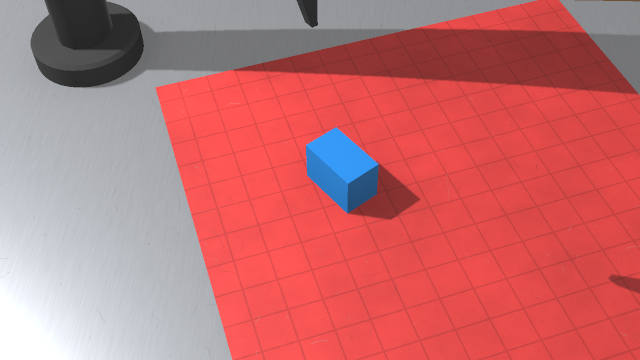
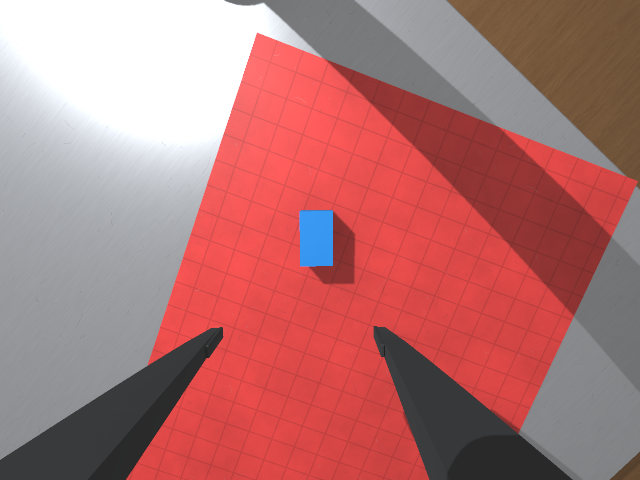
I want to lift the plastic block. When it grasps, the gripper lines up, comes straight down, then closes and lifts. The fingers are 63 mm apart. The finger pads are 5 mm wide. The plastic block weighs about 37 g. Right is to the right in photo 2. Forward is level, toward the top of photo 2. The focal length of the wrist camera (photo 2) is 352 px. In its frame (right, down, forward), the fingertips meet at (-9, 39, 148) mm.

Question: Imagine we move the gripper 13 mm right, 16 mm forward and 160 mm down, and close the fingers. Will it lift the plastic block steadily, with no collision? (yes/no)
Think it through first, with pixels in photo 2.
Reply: Open fingertips: (288, 244) and (361, 243)
Their height above the table: 20 mm
Way in: clear.
The fingers overlap it by 12 mm from their tips.
Width at the pads: 27 mm
Once gripped, the pads press on it head-on.
Weight: about 37 g
Center of mass: (316, 236), 6 mm horizontally from the middle of where it's gripped
The pads can hold that.
Answer: yes

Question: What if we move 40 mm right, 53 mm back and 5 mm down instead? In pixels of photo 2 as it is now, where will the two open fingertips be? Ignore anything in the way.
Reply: (317, 441) and (457, 441)

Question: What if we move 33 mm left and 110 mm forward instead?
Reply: (128, 56) and (292, 55)

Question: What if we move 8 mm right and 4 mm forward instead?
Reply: (242, 323) and (392, 322)

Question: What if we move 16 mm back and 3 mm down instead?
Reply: (226, 364) and (371, 363)

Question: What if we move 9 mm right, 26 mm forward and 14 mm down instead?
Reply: (249, 264) and (389, 263)

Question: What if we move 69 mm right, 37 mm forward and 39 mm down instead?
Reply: (375, 235) and (497, 234)

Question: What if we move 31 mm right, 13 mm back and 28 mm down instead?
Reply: (300, 335) and (425, 335)
